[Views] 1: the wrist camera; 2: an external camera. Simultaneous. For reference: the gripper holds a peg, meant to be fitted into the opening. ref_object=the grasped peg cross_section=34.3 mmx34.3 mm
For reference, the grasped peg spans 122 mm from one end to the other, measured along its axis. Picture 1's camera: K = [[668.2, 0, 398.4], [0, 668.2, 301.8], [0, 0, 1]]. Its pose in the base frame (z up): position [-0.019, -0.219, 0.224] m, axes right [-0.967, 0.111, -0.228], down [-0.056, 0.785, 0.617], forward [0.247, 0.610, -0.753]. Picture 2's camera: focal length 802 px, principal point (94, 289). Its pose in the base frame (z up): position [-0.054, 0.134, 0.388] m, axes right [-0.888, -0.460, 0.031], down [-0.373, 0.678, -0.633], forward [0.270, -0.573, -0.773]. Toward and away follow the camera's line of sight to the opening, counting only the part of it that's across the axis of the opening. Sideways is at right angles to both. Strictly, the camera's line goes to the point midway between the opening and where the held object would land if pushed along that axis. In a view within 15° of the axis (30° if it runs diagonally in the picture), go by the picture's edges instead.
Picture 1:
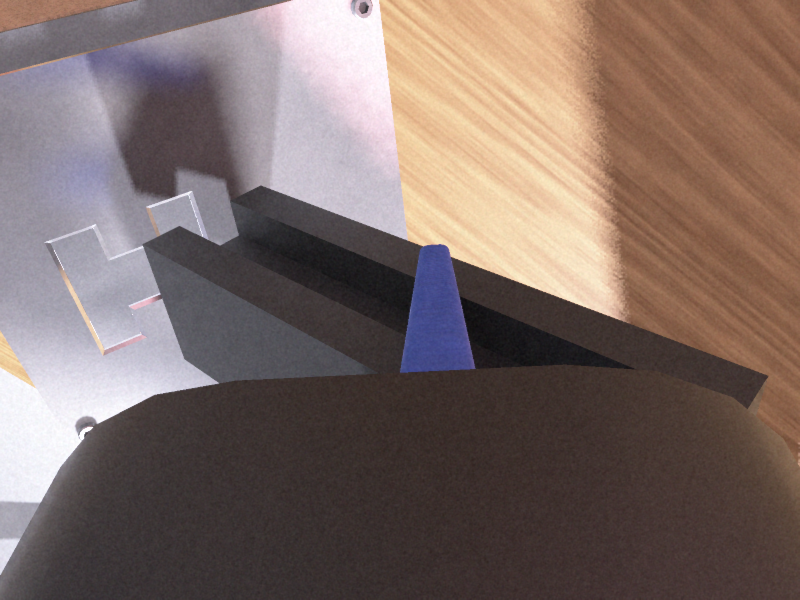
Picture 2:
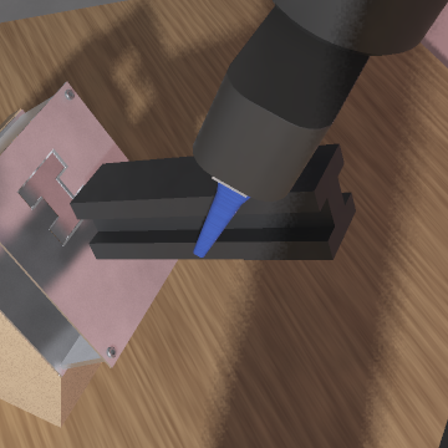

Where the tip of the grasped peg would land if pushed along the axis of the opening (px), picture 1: (204, 247)
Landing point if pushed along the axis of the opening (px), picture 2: (80, 218)
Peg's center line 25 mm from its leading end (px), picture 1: (286, 305)

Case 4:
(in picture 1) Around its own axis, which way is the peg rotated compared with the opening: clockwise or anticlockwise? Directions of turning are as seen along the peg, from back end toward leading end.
Clockwise

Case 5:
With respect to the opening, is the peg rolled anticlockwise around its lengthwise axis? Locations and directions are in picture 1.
No
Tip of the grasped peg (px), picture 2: (99, 211)
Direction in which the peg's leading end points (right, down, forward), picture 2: [-0.80, -0.03, 0.60]
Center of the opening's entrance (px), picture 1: (146, 275)

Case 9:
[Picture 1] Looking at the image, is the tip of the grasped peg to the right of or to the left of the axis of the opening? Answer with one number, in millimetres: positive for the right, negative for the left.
16.6

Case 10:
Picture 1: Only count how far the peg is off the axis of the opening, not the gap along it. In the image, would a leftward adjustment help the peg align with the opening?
Yes
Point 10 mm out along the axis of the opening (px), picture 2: (70, 191)

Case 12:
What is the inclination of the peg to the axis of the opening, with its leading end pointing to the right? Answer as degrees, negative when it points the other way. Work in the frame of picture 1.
-17.1

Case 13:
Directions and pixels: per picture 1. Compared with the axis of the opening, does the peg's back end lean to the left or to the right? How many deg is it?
Right, 17.1 degrees
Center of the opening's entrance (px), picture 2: (58, 197)
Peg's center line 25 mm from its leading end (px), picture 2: (140, 209)
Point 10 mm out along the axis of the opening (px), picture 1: (156, 293)
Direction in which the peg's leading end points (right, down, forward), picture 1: [-0.74, -0.34, 0.58]
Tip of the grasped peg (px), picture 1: (222, 272)
